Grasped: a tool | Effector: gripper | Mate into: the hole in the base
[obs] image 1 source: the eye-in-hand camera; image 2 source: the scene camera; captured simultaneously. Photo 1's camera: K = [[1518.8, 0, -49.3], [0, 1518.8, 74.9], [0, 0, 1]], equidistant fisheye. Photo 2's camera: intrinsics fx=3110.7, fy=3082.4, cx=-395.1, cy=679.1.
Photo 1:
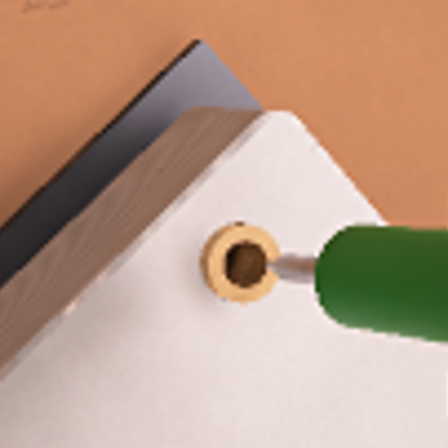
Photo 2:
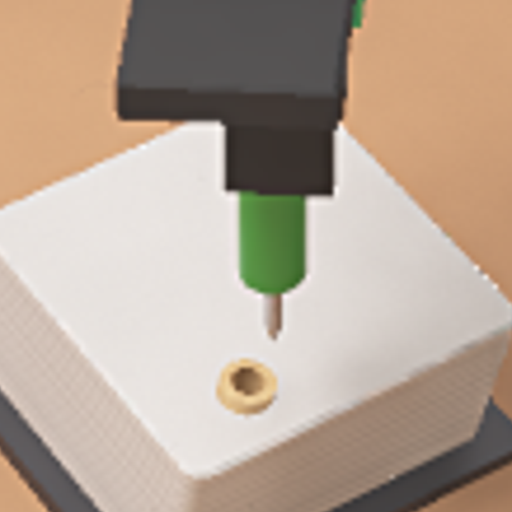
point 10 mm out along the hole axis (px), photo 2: (260, 336)

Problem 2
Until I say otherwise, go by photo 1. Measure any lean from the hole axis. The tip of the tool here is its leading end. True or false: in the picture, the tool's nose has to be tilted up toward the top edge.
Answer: True

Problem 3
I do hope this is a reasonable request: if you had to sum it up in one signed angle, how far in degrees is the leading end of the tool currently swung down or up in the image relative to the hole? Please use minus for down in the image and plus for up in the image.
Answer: -6°
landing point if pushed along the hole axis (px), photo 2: (259, 390)
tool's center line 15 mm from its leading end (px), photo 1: (354, 275)

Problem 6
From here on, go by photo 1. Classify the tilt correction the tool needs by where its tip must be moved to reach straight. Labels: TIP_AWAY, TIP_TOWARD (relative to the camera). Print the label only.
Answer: TIP_AWAY
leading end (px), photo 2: (273, 340)
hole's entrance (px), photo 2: (247, 381)
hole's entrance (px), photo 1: (245, 264)
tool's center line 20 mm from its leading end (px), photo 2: (272, 247)
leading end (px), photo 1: (267, 265)
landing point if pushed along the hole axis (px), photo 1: (229, 252)

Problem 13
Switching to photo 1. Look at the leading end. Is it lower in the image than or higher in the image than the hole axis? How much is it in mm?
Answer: 1 mm higher
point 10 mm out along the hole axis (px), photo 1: (280, 276)

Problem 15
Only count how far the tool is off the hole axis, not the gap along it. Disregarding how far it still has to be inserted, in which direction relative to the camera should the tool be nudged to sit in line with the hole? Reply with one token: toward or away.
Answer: away

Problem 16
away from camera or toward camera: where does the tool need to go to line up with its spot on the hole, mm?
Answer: away from camera, 2 mm

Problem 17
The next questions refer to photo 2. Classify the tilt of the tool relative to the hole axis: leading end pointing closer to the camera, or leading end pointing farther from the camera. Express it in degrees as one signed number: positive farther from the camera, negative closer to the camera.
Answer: 4
